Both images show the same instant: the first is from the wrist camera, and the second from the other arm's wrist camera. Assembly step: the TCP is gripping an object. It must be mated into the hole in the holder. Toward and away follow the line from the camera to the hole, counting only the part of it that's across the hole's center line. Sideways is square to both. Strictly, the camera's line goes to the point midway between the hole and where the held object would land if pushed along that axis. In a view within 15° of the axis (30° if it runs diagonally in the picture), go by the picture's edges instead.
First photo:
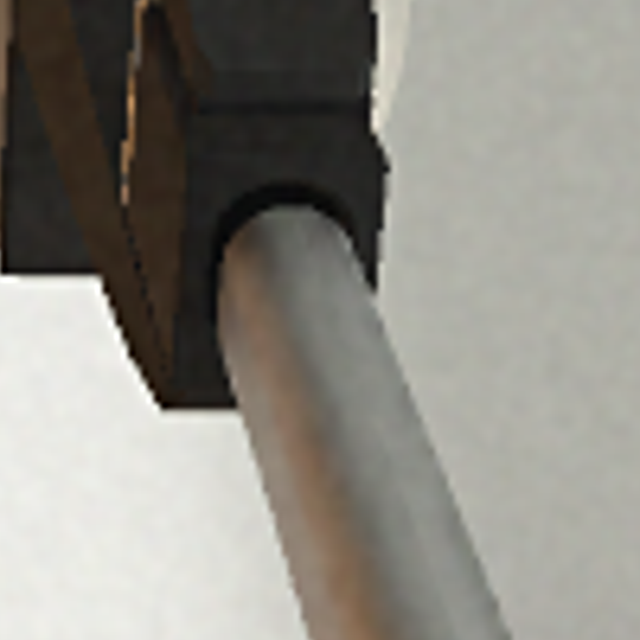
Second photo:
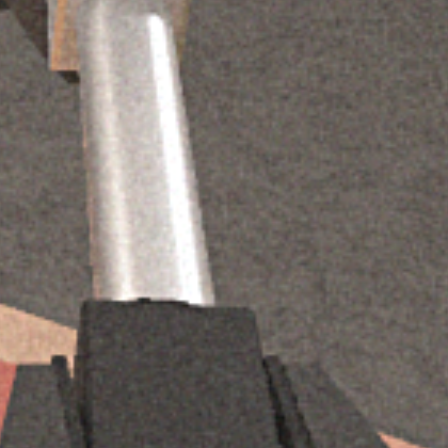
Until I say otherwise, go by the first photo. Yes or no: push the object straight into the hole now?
Yes. It's lined up and straight, so push it straight in.
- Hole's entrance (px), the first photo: (278,276)
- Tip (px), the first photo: (284,295)
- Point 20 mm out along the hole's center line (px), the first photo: (324,409)
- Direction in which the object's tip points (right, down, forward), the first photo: [0.04, -0.49, 0.87]
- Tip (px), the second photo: (157,332)
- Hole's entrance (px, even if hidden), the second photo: (159,352)
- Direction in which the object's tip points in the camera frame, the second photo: [-0.10, 0.62, -0.78]
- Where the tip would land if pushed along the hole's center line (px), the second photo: (159,352)
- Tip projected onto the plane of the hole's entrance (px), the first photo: (278,276)
